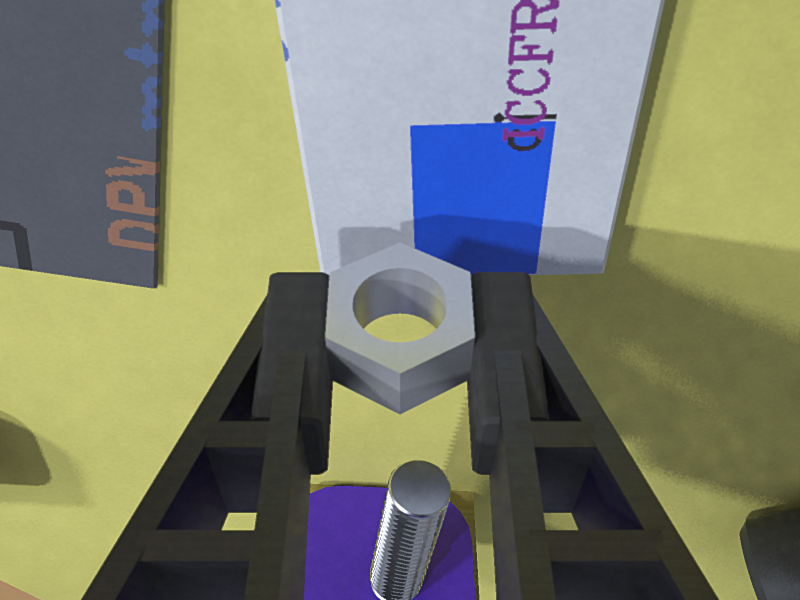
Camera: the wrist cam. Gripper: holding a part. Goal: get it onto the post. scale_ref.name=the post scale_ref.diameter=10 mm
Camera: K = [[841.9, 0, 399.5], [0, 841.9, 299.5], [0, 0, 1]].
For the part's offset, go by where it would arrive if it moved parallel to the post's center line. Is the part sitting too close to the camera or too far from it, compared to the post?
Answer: Too close

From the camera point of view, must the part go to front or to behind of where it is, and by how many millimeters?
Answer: To behind, 1.9 mm

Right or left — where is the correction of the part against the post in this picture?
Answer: Right

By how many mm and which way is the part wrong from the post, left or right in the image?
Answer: 6.6 mm left

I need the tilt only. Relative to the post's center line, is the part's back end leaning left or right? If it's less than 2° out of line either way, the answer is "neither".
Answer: left

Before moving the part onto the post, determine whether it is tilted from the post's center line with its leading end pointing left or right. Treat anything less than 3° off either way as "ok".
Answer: right
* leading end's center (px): [399, 348]
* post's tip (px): [420, 486]
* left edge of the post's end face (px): [389, 479]
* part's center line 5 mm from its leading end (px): [399, 323]
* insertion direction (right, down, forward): [-0.10, 0.63, 0.77]
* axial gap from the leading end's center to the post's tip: 3.58 cm
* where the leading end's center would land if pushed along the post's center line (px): [375, 488]
